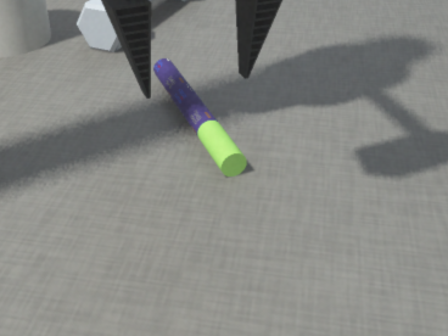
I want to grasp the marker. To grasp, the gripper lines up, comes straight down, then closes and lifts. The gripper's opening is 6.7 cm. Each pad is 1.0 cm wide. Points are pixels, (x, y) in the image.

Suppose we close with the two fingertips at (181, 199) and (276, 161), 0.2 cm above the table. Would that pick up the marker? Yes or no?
No
